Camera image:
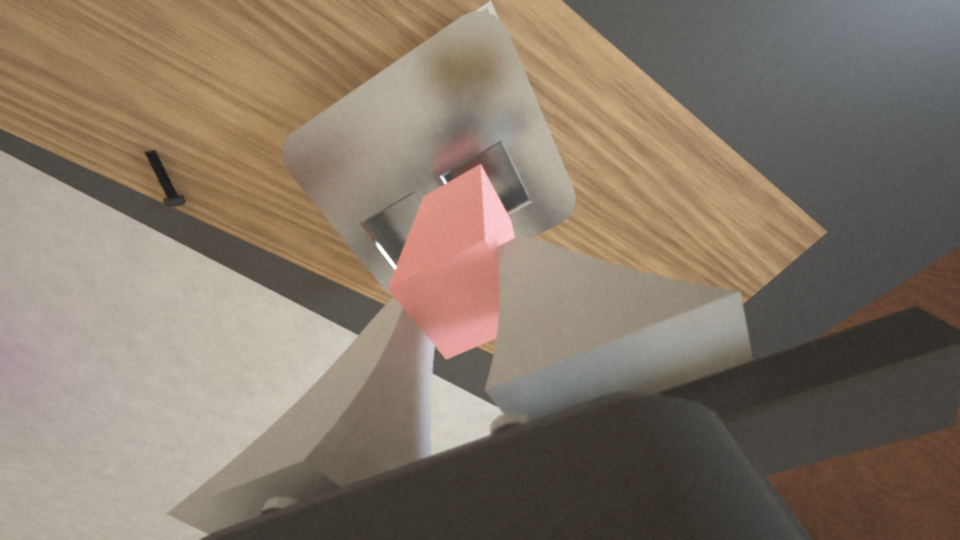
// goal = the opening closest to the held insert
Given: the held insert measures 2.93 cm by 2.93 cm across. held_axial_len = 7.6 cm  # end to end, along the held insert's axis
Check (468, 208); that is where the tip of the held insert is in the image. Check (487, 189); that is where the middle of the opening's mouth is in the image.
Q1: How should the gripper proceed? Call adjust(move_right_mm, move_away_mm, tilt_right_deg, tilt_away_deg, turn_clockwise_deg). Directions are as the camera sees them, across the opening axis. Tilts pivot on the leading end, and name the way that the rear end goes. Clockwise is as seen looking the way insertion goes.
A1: adjust(10.3, -1.7, 1, -2, 0)
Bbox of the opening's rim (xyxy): [442, 142, 530, 230]
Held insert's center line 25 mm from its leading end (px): (467, 230)
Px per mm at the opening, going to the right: 2.0
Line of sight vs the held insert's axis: 20.1 degrees
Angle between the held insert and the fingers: 0.0 degrees
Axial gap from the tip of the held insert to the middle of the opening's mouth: 2.2 cm
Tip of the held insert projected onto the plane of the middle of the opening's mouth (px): (467, 194)
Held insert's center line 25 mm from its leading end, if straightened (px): (468, 228)
